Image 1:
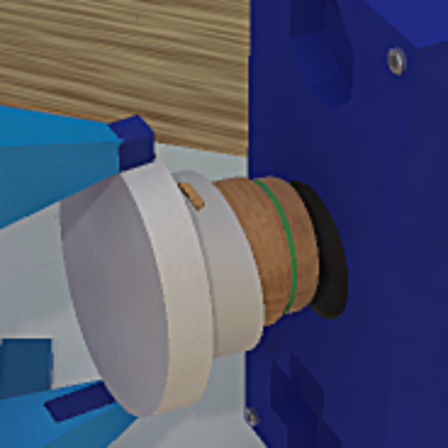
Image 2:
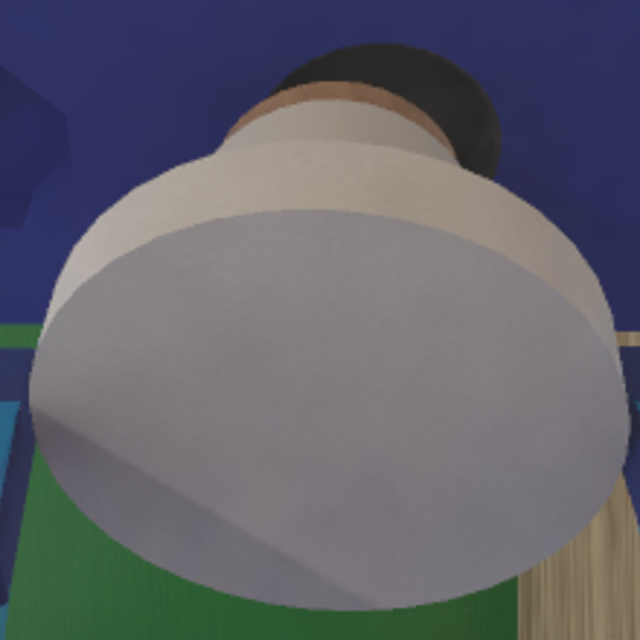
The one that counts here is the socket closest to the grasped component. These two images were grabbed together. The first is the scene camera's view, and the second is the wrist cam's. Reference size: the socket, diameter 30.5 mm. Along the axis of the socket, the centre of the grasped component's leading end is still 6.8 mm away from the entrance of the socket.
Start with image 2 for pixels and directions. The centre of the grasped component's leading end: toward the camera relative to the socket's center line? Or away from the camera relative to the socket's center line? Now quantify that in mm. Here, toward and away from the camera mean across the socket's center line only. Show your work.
Image 2: leading end at (336,177), socket at (374,152)
Image 1: leading end at (287,242), socket at (312,250)
Let g be the gap along the axis, d the offset away from image 2's camera, and s the offset to the right in image 2
s ≈ -4.9 mm
In image 2 it looks 2.6 mm out along the axis: 0.58 g + 0.82 d + 0.02 s = 2.6
In image 1 it looks 4.6 mm out along the axis: 0.91 g + 0.33 d + 0.24 s = 4.6
Solving: g = 6.9 mm, d = -1.6 mm
Answer: toward, 1.6 mm
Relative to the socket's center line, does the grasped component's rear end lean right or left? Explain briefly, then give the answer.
Leading end at (336,177)
30 mm back along its center line: (326,353)
If it were straight, that would be at (346,347)
The difference has a component of 21.2 px left
At about 9.61 px/mm, that's 21.2 / 9.61 = 2.2 mm
Its rear end leans asin(2.2 / 30) = 4° that way, so its leading end points right
Answer: left
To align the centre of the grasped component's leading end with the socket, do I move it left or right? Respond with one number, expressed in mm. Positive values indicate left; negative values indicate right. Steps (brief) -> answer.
Leading end at (336,177), socket at (374,152)
Gap along the axis ≈ 6.8 mm
Pushed straight in, it lands at (334,146)
Its miss has a component of 39.1 px left
Scale that way ≈ 7.91 px/mm
Offset = 39.1 / 7.91 = 4.9 mm
Answer: -4.9
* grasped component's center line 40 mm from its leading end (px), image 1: (118,281)
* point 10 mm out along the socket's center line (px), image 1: (272,263)
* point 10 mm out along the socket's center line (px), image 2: (379,199)
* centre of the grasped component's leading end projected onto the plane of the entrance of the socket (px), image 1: (314,234)
